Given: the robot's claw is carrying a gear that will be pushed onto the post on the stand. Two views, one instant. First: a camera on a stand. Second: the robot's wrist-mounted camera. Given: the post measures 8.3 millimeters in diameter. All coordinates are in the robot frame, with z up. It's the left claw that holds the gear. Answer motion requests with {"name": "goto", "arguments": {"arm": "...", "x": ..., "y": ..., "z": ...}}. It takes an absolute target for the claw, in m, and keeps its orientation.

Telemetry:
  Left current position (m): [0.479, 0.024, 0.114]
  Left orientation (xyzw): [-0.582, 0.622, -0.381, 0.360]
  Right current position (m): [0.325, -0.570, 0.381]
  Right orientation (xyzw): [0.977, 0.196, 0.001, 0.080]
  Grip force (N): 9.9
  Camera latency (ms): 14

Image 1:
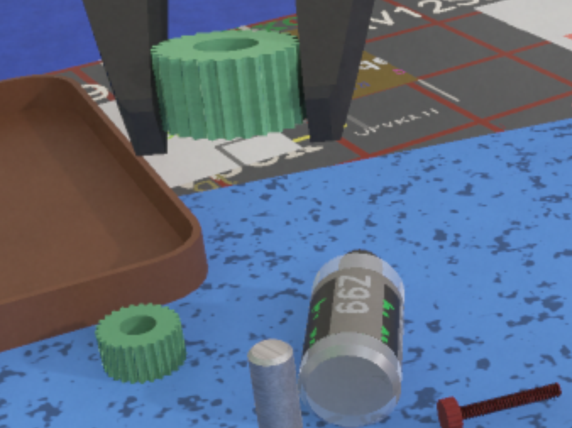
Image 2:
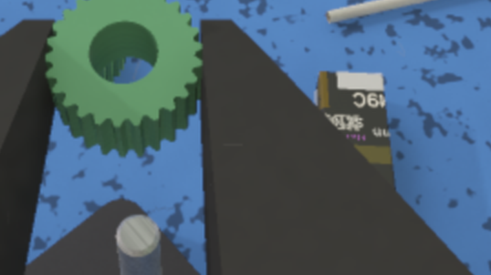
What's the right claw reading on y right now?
-0.570 m
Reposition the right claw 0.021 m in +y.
{"name": "goto", "arguments": {"arm": "right", "x": 0.325, "y": -0.549, "z": 0.381}}
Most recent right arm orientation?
[0.977, 0.196, 0.001, 0.080]
